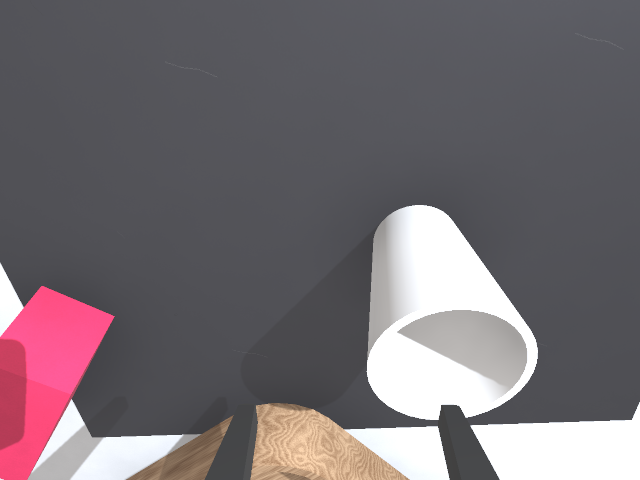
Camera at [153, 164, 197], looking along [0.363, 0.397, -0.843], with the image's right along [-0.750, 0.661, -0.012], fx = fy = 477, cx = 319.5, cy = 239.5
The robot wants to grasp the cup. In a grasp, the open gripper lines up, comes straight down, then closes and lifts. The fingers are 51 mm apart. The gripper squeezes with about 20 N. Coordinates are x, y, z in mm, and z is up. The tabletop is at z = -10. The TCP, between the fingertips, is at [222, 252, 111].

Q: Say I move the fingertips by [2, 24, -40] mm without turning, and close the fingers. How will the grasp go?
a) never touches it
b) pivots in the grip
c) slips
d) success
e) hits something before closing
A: d

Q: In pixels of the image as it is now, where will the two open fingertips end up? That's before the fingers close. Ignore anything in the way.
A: [313, 355] and [450, 356]

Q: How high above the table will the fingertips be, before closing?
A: 81 mm

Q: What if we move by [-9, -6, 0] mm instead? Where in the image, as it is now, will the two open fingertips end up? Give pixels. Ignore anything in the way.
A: [264, 387] and [455, 388]

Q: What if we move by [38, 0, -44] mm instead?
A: [202, 358] and [334, 358]

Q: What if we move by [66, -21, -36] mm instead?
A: [105, 379] and [240, 380]

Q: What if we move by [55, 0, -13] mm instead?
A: [149, 448] and [297, 448]

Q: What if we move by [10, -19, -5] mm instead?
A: [185, 379] and [367, 380]

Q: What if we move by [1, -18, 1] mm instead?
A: [205, 385] and [399, 385]
